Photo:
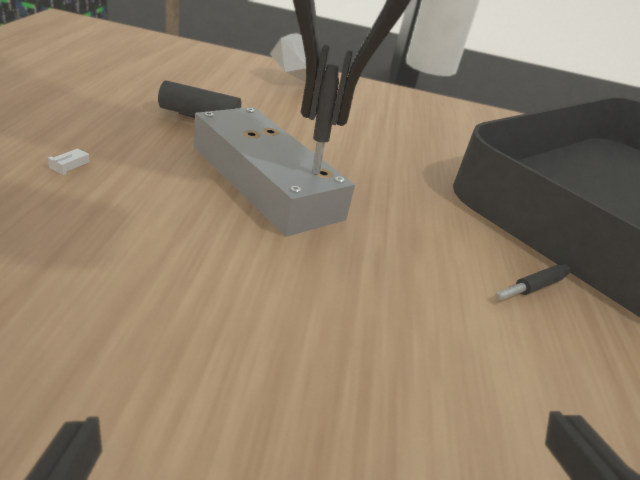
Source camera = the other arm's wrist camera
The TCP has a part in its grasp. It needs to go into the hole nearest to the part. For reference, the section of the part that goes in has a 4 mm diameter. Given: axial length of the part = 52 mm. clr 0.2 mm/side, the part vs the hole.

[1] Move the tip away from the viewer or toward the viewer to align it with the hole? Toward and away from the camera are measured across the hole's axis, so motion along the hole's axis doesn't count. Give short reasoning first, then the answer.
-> Tip at [315, 173], hole at [323, 173]
Gap along the axis ≈ 0.2 mm
Pushed straight in, it lands at [315, 173]
Its miss has a component of 1.9 px toward the viewer
Scale that way ≈ 0.96 px/mm
Offset = 1.9 / 0.96 = 2.0 mm
Answer: Away

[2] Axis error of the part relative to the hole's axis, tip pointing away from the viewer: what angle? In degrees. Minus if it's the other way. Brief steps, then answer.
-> If it were straight, the part would be seen about 62° from end-on
It's seen about 63° from end-on
Its tail end leans 63 - 62 = 1° away from the viewer, so its tip points toward the viewer
Answer: -1

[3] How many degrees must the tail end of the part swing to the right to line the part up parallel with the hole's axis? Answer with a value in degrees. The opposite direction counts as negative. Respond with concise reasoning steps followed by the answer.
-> Tip at [315, 173]
50 mm back along its center line: [332, 70]
If it were straight, that would be at [336, 71]
The difference has a component of 4.1 px to the left
At about 2.33 px/mm, that's 4.1 / 2.33 = 1.8 mm
Its tail end leans asin(1.8 / 50) = 2° that way, so its tip points to the right
Answer: 2
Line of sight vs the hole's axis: 63 deg
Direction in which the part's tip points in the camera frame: [-0.14, 0.81, 0.57]
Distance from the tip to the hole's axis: 4.2 mm
